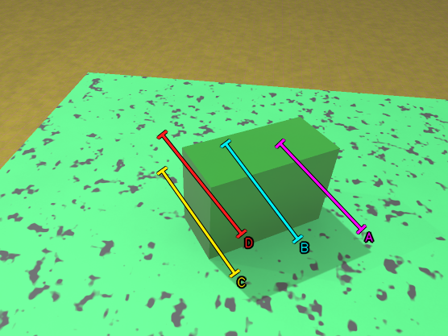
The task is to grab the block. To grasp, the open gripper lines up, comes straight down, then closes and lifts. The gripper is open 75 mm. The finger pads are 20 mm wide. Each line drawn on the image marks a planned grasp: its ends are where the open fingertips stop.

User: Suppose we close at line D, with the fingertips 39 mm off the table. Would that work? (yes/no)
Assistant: yes
